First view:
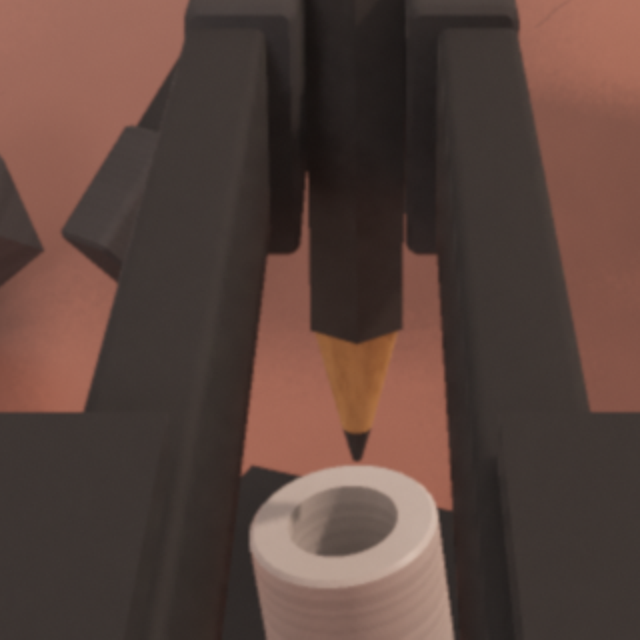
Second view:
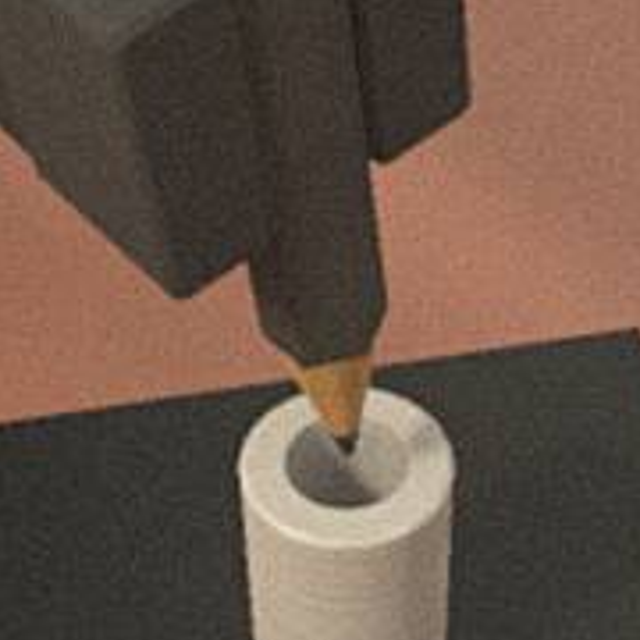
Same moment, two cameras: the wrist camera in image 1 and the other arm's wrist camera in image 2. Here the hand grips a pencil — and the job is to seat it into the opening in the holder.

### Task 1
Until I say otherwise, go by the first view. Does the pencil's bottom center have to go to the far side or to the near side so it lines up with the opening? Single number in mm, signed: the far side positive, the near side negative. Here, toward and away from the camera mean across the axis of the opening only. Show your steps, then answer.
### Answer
The first view: bottom at [357, 458], opening at [342, 520]
The second view: bottom at [348, 452], opening at [346, 461]
Let g be the gap along the axis, d the offset away from the first view's camera, and s the offset to the right in the first view
s ≈ 2.0 mm
In the first view it looks 4.7 mm out along the axis: 0.8 g + 0.6 d = 4.7
In the second view it looks 0.7 mm out along the axis: 0.67 g - 0.53 d - 0.52 s = 0.7
Solving: g = 4.3 mm, d = 2.1 mm
So: -2.1
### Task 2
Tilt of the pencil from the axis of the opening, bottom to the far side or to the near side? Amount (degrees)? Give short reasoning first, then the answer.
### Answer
If it were straight, the pencil would be seen about 55° from end-on
It's seen about 54° from end-on
Its top leans 55 - 54 = 1° to the near side, so its bottom points to the far side
So: 1 degree to the far side
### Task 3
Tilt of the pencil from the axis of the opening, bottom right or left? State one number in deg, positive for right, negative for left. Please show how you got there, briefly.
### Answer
Bottom at [357, 458]
30 mm back along its center line: [355, 137]
If it were straight, that would be at [309, 138]
The difference has a component of 45.0 px right
At about 12.87 px/mm, that's 45.0 / 12.87 = 3.5 mm
Its top leans asin(3.5 / 30) = 7° that way, so its bottom points left
So: -7
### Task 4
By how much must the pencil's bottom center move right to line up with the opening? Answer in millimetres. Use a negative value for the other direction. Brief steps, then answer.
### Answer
Bottom at [357, 458], opening at [342, 520]
Gap along the axis ≈ 4.3 mm
Pushed straight in, it lands at [363, 500]
Its miss has a component of 23.3 px right
Scale that way ≈ 11.85 px/mm
Offset = 23.3 / 11.85 = 2.0 mm
So: -2.0
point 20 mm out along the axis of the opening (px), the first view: [311, 315]
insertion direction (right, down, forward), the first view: [0.12, 0.92, 0.37]
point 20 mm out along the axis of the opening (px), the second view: [342, 257]
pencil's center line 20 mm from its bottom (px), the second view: [313, 255]
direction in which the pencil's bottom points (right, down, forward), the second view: [0.09, 0.49, 0.87]
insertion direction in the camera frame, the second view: [0.00, 0.55, 0.83]
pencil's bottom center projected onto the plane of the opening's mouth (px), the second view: [349, 491]
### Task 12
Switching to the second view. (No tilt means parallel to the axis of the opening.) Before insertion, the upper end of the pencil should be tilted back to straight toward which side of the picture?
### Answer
Right
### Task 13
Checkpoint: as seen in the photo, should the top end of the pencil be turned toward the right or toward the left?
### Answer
right
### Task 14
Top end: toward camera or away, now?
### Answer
toward
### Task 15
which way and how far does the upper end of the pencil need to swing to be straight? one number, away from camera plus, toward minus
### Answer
+4°
